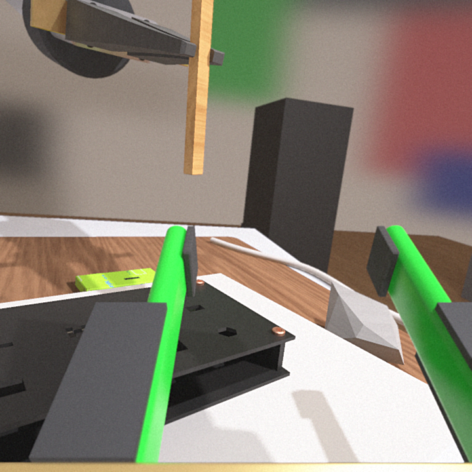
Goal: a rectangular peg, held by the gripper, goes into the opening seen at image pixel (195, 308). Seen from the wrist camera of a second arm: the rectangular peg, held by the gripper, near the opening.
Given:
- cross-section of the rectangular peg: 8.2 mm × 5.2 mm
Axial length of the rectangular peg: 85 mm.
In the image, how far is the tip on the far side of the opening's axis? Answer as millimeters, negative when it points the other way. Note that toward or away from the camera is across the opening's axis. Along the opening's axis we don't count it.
10
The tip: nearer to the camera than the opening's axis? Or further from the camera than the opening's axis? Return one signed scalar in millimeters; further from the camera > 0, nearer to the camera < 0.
10
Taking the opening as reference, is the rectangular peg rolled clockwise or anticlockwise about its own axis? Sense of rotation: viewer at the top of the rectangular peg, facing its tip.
anticlockwise
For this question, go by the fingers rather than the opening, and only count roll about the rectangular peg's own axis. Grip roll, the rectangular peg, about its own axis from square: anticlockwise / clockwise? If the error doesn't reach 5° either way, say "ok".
anticlockwise
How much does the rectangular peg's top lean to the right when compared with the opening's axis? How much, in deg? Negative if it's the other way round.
-1
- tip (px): [193, 174]
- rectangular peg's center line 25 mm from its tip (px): [196, 119]
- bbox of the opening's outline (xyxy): [184, 304, 205, 311]
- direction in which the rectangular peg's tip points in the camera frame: [-0.08, 0.97, 0.23]
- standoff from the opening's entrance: 64 mm
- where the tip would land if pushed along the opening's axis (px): [183, 299]
